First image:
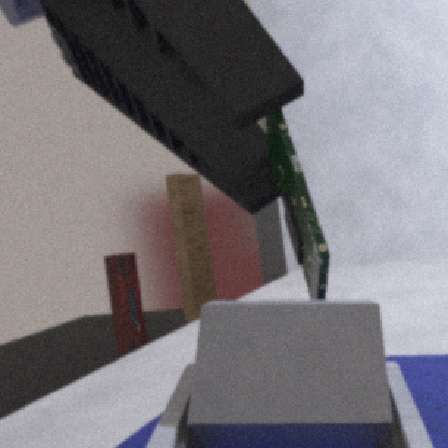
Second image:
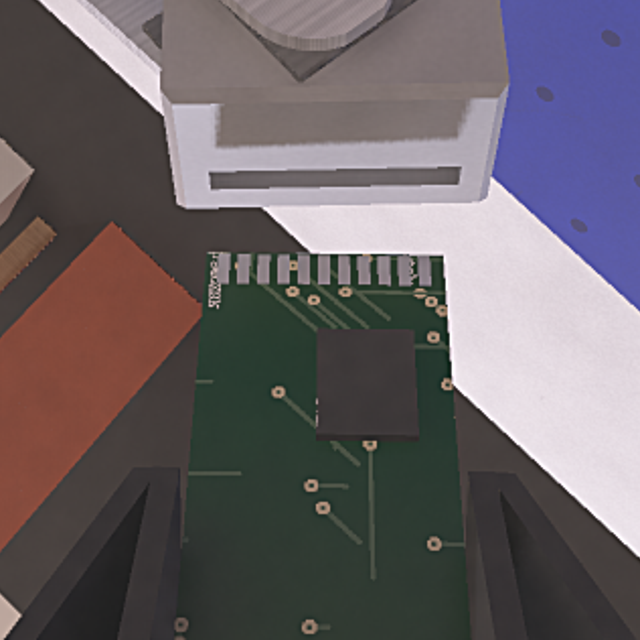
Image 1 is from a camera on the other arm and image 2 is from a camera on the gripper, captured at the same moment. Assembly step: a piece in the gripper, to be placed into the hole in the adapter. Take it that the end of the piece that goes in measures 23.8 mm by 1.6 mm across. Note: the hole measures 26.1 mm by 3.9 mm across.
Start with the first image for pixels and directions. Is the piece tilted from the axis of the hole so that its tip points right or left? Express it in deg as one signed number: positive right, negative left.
14

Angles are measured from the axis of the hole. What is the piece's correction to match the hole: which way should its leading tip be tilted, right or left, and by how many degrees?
Left, 14 degrees

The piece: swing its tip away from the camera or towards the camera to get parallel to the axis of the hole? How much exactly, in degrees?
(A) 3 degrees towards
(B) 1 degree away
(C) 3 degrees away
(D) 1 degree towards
A

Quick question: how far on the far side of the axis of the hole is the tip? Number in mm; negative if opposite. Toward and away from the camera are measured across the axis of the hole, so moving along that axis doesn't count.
-1.3

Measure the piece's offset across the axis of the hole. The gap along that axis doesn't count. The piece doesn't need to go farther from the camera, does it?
Yes, it does.
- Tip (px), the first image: [322, 291]
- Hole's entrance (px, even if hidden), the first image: [321, 343]
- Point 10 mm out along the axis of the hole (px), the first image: [319, 287]
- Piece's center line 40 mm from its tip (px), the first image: [271, 124]
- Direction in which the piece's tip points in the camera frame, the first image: [0.25, 0.80, -0.55]
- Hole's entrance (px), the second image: [334, 178]
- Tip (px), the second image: [324, 257]
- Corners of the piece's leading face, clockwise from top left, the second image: [206, 250], [443, 253], [442, 263], [207, 261]
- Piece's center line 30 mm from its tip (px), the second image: [323, 536]
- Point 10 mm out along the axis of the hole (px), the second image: [338, 267]
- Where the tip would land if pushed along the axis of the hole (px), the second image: [322, 180]
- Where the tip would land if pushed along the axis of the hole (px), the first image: [324, 339]
